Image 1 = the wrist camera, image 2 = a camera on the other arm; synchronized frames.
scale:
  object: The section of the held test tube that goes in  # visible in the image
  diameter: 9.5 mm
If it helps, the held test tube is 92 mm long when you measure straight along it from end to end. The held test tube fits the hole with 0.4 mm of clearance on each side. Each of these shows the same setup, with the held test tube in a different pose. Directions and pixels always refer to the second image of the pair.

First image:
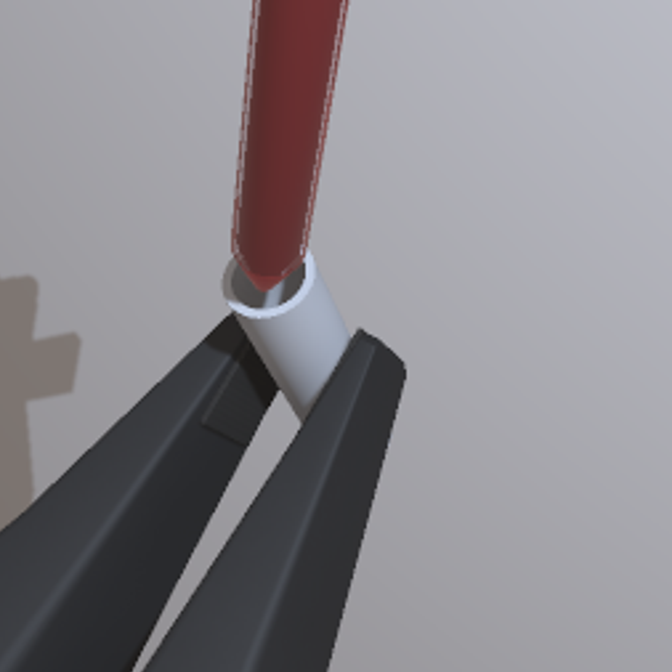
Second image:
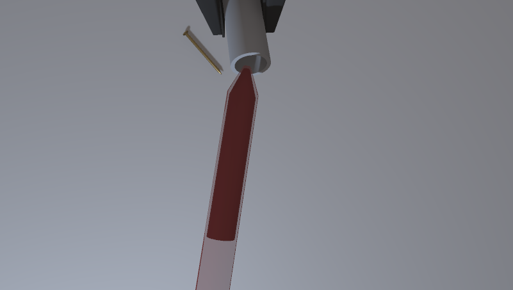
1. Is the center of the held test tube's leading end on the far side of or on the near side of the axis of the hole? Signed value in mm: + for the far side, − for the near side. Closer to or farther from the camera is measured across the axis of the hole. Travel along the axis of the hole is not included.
-2
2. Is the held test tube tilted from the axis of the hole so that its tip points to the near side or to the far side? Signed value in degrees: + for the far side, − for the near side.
-13
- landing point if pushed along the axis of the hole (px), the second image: [246, 61]

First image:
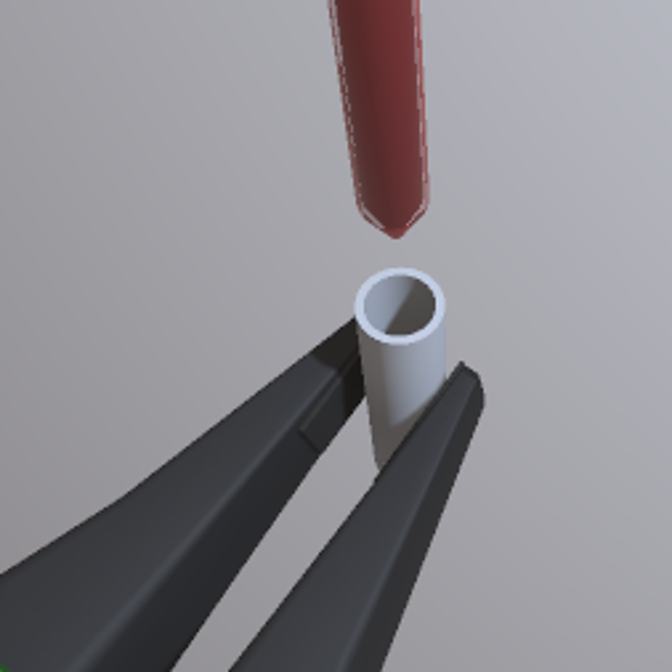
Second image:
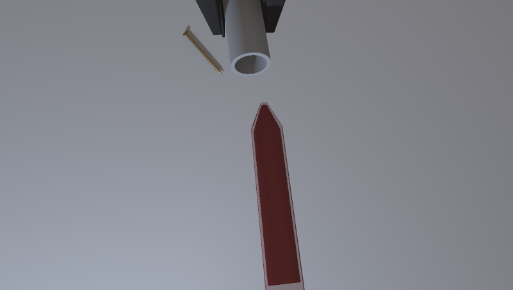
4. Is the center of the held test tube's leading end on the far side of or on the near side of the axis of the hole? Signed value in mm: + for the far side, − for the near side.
3
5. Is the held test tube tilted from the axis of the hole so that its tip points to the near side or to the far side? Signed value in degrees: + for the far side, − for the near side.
4
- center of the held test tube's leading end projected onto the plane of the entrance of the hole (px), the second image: [258, 69]

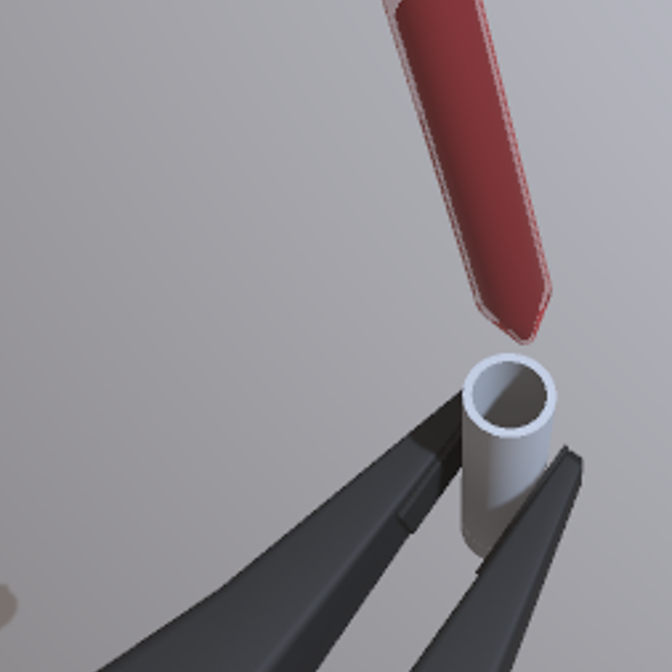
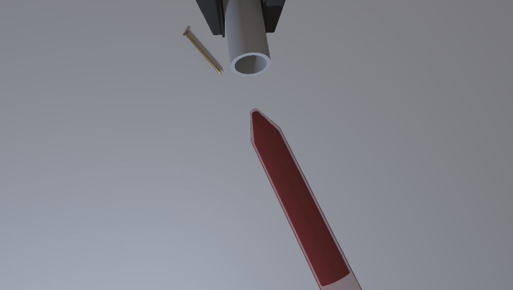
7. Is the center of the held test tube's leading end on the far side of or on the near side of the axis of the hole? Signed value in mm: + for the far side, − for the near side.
1
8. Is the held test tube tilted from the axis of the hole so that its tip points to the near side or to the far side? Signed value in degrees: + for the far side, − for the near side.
-3
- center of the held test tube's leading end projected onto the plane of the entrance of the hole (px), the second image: [247, 67]

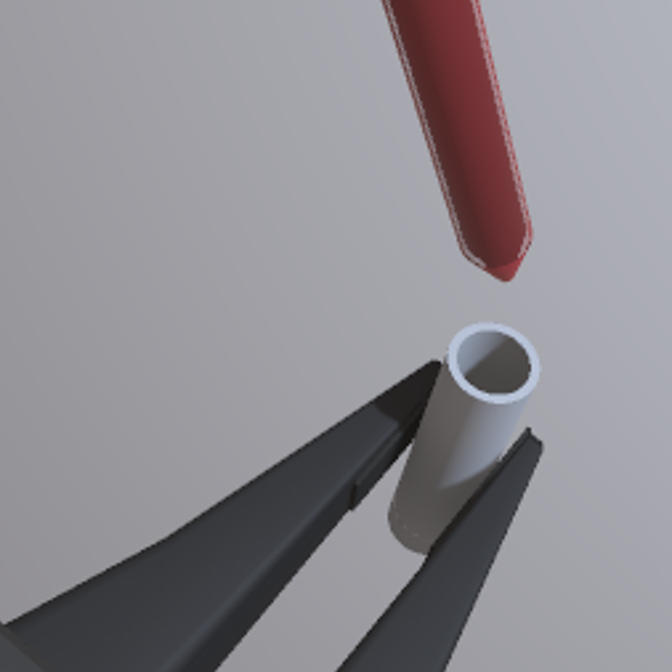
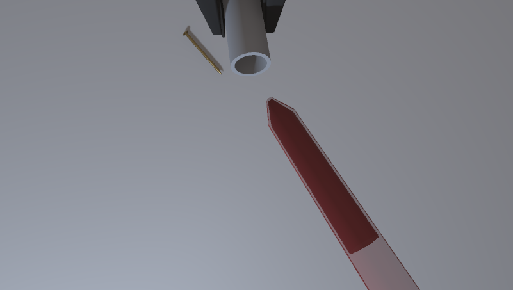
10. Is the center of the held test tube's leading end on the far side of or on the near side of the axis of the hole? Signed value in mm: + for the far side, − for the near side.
6
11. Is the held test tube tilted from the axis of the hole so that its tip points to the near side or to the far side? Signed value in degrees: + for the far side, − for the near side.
13
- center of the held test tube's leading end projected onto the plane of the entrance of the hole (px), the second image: [265, 73]

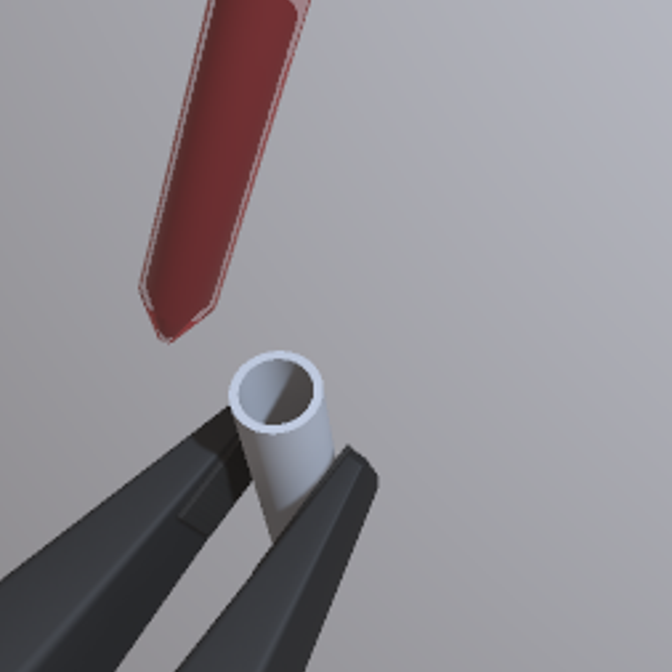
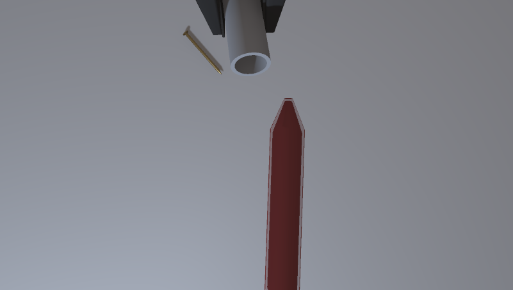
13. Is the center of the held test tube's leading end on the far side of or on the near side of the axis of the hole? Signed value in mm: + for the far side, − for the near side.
-7
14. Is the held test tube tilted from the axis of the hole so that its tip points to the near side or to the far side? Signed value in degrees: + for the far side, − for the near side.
-18
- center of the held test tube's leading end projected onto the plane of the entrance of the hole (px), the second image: [278, 46]
